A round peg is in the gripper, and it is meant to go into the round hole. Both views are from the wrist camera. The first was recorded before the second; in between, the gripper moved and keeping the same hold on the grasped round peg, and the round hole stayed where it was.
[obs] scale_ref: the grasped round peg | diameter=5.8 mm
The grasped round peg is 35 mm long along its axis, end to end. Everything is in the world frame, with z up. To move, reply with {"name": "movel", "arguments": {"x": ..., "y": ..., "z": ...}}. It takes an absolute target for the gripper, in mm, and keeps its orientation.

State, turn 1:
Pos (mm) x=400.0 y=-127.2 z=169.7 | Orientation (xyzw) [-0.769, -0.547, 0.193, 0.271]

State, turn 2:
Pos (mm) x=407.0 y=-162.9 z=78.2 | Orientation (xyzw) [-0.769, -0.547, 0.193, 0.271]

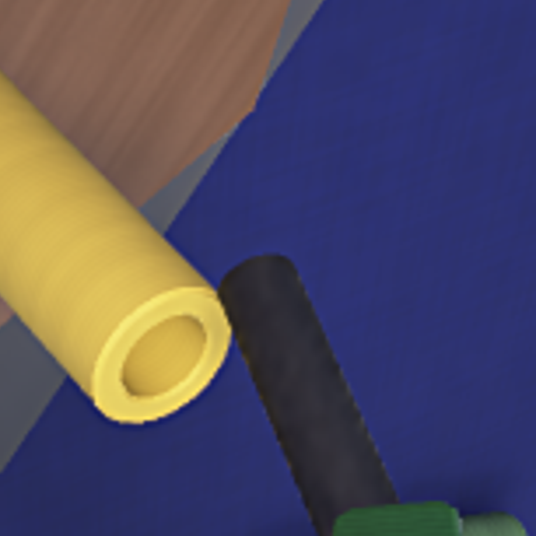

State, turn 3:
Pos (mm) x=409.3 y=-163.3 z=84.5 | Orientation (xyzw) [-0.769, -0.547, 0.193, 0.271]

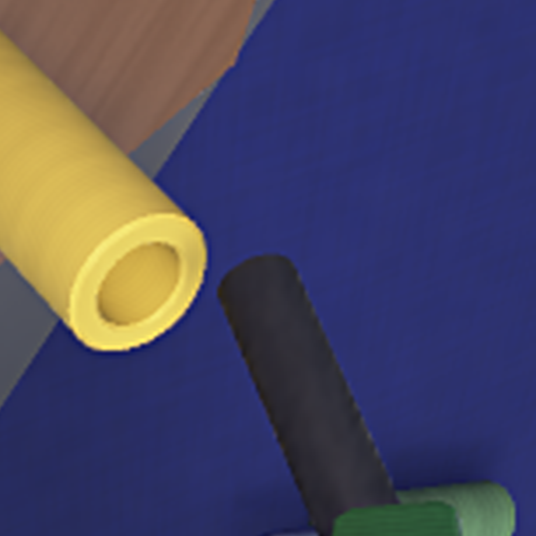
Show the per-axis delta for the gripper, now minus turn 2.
x=2.3 y=-0.4 z=6.3
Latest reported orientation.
[-0.769, -0.547, 0.193, 0.271]
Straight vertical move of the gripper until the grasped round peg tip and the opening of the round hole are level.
{"name": "movel", "arguments": {"x": 409.3, "y": -163.3, "z": 74.3}}
